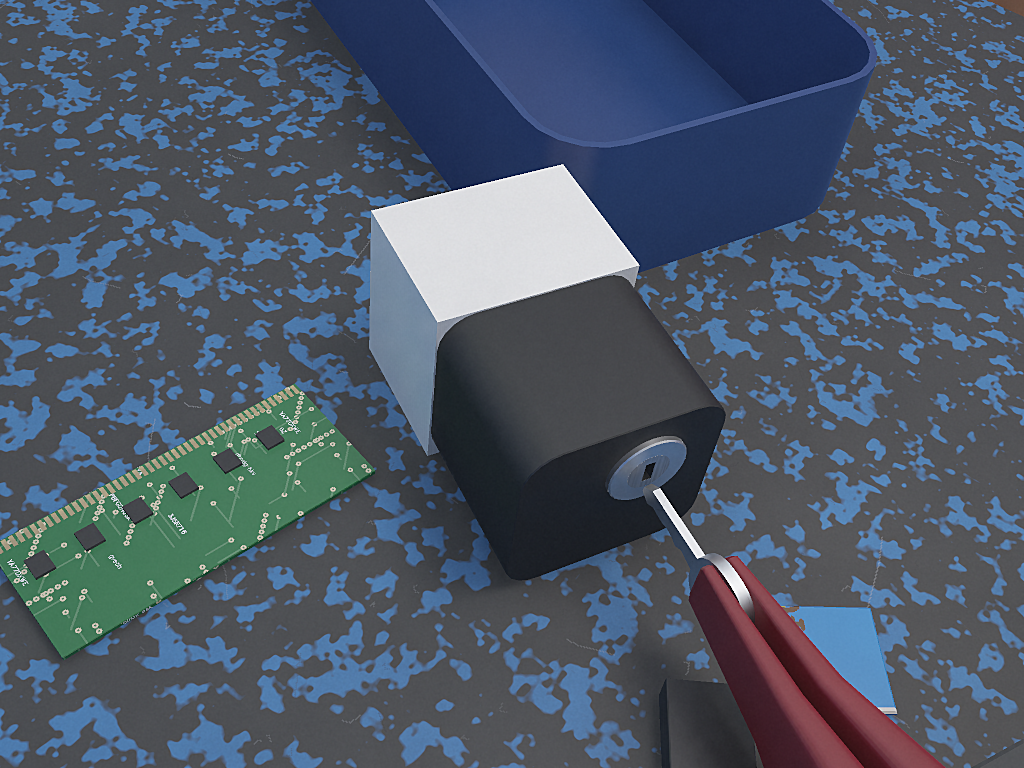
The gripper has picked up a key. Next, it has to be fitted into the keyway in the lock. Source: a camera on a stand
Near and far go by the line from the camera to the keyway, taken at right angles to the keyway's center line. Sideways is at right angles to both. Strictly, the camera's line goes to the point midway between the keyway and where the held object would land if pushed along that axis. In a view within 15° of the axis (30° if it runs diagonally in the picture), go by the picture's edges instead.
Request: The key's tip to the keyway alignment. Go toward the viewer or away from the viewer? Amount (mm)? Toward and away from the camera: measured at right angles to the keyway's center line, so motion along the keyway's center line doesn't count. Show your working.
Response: Tip at [647, 487], keyway at [648, 471]
Gap along the axis ≈ 2.8 mm
Pushed straight in, it lands at [641, 478]
Its miss has a component of 2.2 px away from the viewer
Scale that way ≈ 1.76 px/mm
Offset = 2.2 / 1.76 = 1.2 mm
So: Toward, 1.2 mm
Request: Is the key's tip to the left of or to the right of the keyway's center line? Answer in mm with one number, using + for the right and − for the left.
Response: -2.5
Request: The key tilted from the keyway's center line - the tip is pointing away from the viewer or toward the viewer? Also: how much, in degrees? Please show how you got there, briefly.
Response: If it were straight, the key would be seen about 64° from end-on
It's seen about 69° from end-on
Its back end leans 69 - 64 = 5° away from the viewer, so its tip points toward the viewer
So: Toward, 5 degrees
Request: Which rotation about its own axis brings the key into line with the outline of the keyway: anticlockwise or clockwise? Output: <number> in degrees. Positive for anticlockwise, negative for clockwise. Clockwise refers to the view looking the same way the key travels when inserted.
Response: 0
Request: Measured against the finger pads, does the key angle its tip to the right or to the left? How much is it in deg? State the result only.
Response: Left, 3 degrees
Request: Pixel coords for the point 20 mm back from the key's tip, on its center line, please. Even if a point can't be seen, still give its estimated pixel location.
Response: [689, 550]
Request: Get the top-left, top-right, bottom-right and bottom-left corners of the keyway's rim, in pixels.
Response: [646, 465], [655, 461], [650, 477], [641, 481]
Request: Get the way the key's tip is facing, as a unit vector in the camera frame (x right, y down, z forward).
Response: [-0.47, -0.75, 0.47]
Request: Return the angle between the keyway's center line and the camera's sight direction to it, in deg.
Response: 63 degrees
